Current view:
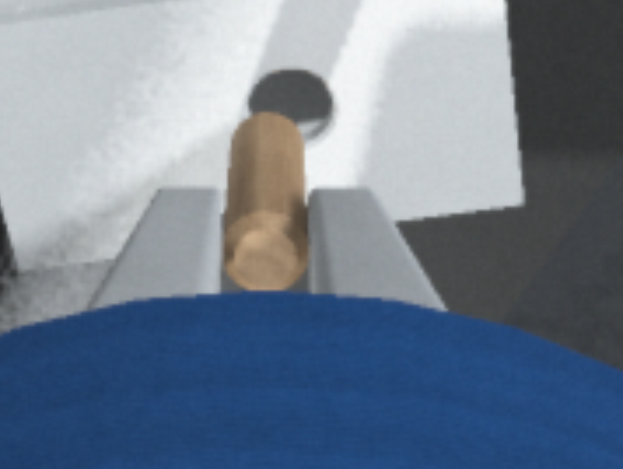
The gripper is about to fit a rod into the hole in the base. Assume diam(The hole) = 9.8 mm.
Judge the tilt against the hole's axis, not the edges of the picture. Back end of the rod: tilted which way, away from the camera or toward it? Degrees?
Toward the camera, 11°
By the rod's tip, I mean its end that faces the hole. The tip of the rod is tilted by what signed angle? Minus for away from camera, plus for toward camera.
-11°
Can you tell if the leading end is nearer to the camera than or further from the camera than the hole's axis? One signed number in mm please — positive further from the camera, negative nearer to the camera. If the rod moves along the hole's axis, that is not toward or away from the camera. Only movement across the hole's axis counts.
+3.2
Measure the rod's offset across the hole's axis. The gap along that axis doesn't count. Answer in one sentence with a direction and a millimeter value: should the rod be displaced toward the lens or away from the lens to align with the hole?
It should be displaced 3.2 mm toward the lens.
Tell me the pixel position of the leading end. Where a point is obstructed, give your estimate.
x=267, y=143
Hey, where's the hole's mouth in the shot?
x=290, y=110
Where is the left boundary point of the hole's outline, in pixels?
x=247, y=111
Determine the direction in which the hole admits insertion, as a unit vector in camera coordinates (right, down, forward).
[0.00, -0.45, 0.89]
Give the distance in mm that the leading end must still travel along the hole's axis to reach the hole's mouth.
1.8 mm
